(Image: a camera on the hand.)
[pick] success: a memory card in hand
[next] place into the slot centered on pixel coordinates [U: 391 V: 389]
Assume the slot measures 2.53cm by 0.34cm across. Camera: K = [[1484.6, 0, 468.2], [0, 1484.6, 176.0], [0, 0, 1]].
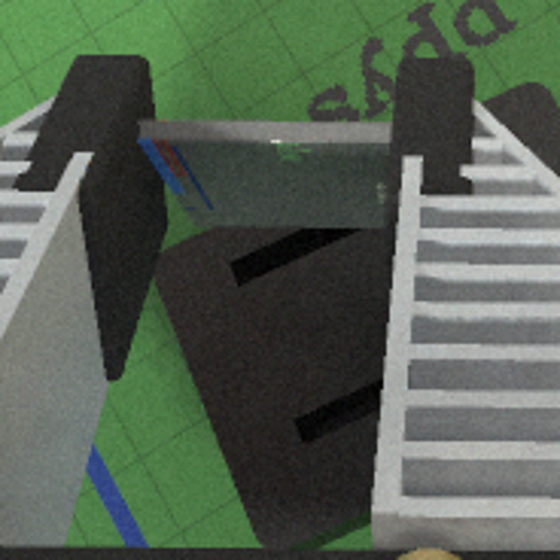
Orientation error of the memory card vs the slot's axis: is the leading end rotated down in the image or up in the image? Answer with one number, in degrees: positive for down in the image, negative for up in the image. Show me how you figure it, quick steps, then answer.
Leading end at [301, 218]
30 mm back along its center line: [268, 137]
If it were straight, that would be at [233, 150]
The difference has a component of 13.1 px up in the image
At about 10.17 px/mm, that's 13.1 / 10.17 = 1.3 mm
Its back end leans asin(1.3 / 30) = 2° that way, so its leading end points down in the image
So: 2
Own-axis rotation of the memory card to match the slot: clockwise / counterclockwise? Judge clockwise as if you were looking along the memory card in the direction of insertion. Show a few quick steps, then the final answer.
Across its leading end, its midline runs from [196, 217] to [405, 220]
Matched to the slot, that would run from [202, 260] to [397, 178]
So it's rolled about 25° clockwise
So: counterclockwise
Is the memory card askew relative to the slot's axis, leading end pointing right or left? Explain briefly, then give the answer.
Leading end at [301, 218]
30 mm back along its center line: [268, 137]
If it were straight, that would be at [233, 150]
The difference has a component of 33.9 px right
At about 10.33 px/mm, that's 33.9 / 10.33 = 3.3 mm
Its back end leans asin(3.3 / 30) = 6° that way, so its leading end points left
So: left
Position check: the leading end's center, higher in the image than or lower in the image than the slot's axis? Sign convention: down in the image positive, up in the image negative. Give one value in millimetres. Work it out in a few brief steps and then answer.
Leading end at [301, 218], slot at [391, 389]
Gap along the axis ≈ 19.2 mm
Pushed straight in, it lands at [333, 251]
Its miss has a component of 138.4 px up in the image
Scale that way ≈ 7.94 px/mm
Offset = 138.4 / 7.94 = 17.4 mm
So: -17.4
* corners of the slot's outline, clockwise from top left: [292, 419], [478, 333], [489, 358], [303, 445]
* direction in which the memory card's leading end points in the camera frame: [-0.01, 0.29, 0.96]
